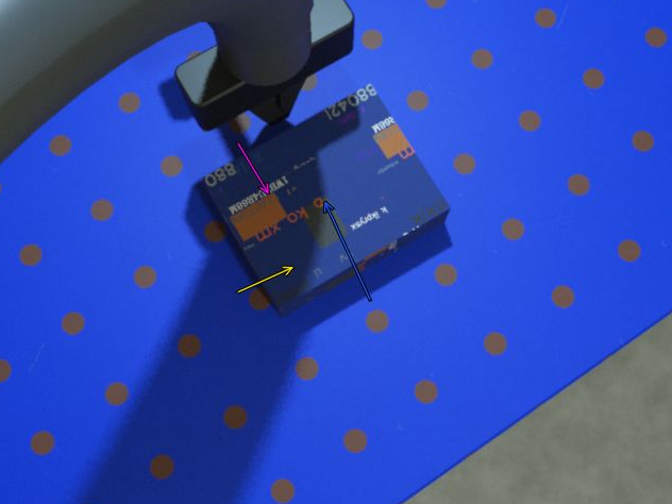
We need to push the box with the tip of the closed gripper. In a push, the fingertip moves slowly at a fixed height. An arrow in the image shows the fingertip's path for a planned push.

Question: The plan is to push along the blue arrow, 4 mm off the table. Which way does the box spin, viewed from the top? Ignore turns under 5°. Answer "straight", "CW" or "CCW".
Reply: straight
